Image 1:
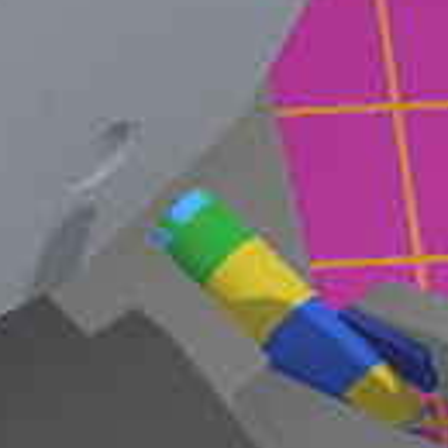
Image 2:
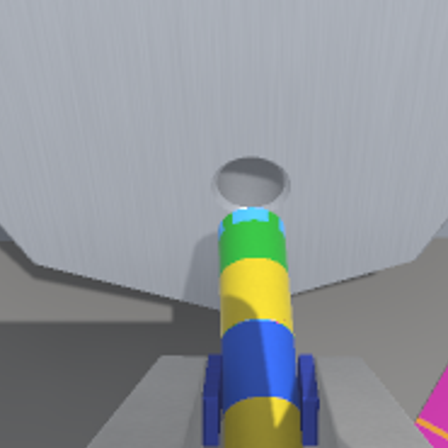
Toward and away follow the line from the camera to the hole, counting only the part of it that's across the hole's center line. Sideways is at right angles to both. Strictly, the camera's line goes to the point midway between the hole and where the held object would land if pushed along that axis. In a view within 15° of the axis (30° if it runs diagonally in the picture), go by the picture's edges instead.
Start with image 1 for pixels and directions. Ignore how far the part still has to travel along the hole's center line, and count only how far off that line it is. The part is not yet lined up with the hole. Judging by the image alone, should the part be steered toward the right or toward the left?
Toward the left

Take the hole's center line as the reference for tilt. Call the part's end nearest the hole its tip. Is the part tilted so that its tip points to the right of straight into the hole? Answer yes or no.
no

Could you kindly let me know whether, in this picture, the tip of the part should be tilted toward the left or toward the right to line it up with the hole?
The tip should be tilted toward the right.

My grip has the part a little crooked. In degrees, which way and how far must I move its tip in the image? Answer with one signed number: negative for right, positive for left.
-2°

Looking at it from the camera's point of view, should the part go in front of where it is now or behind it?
behind

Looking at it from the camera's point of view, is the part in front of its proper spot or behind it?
front

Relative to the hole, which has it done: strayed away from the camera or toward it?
toward
